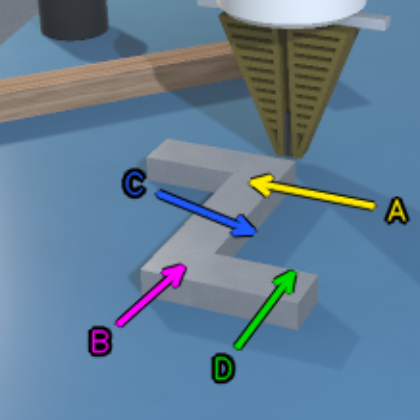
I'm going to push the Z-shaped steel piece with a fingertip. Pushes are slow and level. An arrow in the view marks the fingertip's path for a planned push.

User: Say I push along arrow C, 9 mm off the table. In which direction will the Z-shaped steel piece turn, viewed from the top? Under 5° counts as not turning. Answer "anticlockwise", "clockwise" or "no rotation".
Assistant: no rotation
